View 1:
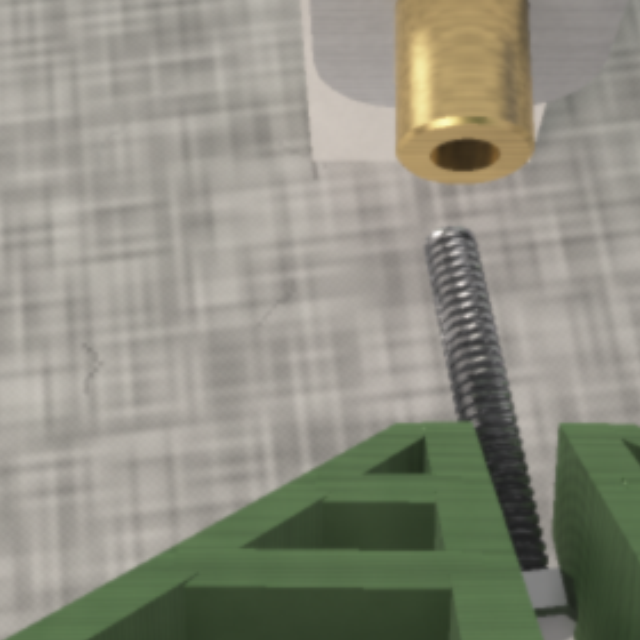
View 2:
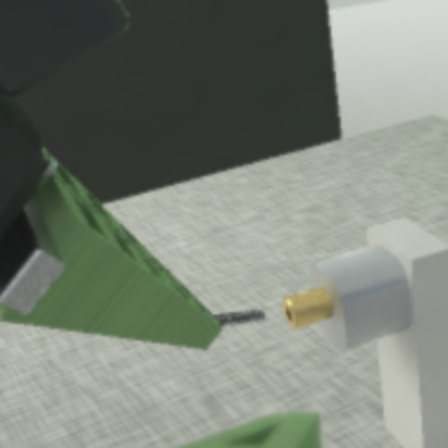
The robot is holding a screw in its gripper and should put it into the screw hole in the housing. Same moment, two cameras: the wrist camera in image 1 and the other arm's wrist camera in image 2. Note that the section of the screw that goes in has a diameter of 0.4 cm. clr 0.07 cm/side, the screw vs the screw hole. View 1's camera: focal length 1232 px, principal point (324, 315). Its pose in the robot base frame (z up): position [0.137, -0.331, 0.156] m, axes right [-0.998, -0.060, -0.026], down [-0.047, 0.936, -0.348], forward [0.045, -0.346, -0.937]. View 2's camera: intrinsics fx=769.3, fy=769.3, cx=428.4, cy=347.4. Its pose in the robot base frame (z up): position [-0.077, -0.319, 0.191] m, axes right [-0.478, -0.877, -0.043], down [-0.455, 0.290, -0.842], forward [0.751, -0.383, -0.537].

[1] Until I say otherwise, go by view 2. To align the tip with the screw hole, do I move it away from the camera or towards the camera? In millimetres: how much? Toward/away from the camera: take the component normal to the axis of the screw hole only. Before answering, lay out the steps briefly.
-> View 2: tip at (262, 314), screw hole at (288, 313)
View 1: tip at (449, 241), screw hole at (465, 155)
Let g be the gap along the axis, d the offset away from view 2's camera, and s the offset downward in view 2
s ≈ -2.0 mm
In view 2 it looks 7.7 mm out along the axis: 0.96 g + 0.27 d = 7.7
In view 1 it looks -1.3 mm across the axis (right is positive): -0.91 d + 0.42 s = -1.3
Solving: g = 7.9 mm, d = 0.5 mm
Final answer: towards, 0.5 mm
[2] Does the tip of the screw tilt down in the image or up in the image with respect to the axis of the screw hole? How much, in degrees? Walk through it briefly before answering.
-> Tip at (262, 314)
10 mm back along its center line: (233, 318)
If it were straight, that would be at (232, 324)
The difference has a component of 5.2 px up in the image
At about 3.3 px/mm, that's 5.2 / 3.3 = 1.6 mm
Its rear end leans asin(1.6 / 10) = 9° that way, so its tip points down in the image
Final answer: down, 9 degrees
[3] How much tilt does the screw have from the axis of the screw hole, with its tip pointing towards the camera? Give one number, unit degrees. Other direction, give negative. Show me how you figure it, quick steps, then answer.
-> If it were straight, the screw would be seen about 76° from end-on
It's seen about 63° from end-on
Its rear end leans 76 - 63 = 13° towards the camera, so its tip points away from the camera
Final answer: -13
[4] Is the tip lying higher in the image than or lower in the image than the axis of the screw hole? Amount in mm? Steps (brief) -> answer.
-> Tip at (262, 314), screw hole at (288, 313)
Gap along the axis ≈ 7.8 mm
Pushed straight in, it lands at (286, 307)
Its miss has a component of 6.5 px up in the image
Scale that way ≈ 3.19 px/mm
Offset = 6.5 / 3.19 = 2.0 mm
Final answer: higher, 2.0 mm
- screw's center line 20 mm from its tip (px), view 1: (500, 485)
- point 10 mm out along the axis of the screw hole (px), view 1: (468, 276)
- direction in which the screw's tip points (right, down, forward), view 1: [-0.11, -0.81, 0.58]
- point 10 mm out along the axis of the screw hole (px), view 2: (258, 323)
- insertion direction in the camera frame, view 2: [0.85, -0.31, 0.42]
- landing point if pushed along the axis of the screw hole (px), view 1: (447, 146)
